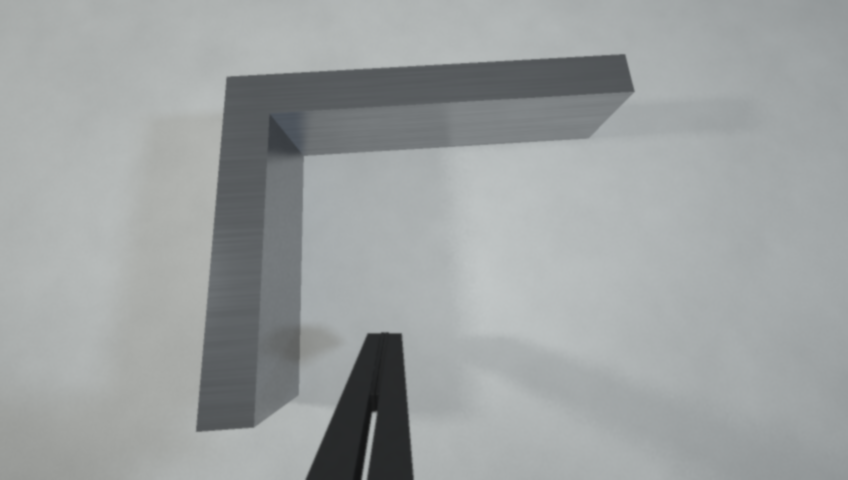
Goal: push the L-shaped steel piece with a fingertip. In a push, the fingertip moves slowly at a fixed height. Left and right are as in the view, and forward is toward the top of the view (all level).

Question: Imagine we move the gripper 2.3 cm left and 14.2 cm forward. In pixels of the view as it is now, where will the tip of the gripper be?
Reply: [347, 40]

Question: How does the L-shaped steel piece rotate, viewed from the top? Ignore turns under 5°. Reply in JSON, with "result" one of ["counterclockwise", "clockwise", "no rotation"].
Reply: {"result": "no rotation"}

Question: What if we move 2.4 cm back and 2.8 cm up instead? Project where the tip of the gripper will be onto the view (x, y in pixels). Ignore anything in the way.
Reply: [371, 439]

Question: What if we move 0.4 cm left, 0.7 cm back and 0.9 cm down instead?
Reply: [377, 354]
